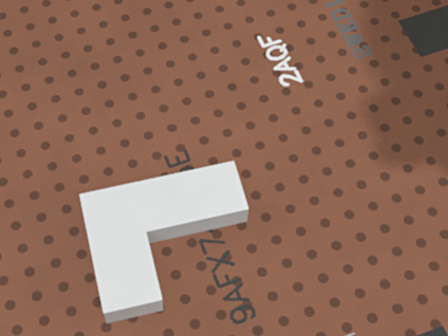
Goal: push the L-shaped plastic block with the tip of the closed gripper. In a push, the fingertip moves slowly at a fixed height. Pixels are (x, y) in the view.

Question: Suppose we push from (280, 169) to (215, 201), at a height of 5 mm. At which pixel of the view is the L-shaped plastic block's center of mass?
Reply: (152, 228)

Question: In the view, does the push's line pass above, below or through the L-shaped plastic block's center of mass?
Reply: Through it

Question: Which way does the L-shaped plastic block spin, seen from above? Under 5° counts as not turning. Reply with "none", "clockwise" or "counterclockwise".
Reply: none
